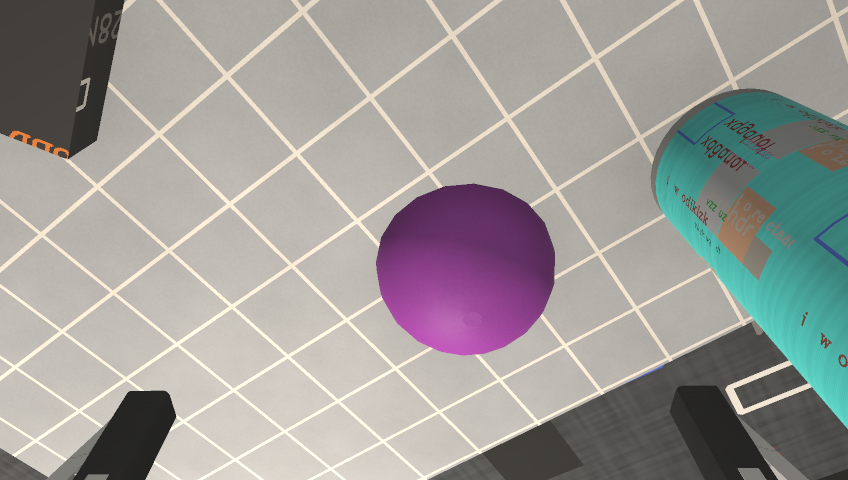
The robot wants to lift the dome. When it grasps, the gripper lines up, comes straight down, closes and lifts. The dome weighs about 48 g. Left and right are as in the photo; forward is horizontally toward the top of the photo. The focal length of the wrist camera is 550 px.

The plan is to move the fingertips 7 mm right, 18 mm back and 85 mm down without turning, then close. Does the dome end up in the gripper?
No

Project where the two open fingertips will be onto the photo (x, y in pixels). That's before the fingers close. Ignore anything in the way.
[302, 255] and [581, 252]

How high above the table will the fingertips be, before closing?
17 mm

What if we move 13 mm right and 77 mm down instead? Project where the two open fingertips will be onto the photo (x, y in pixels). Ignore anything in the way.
[310, 219] and [615, 216]

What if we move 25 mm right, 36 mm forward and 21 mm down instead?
[304, 186] and [800, 182]

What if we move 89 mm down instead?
[277, 203] and [565, 200]
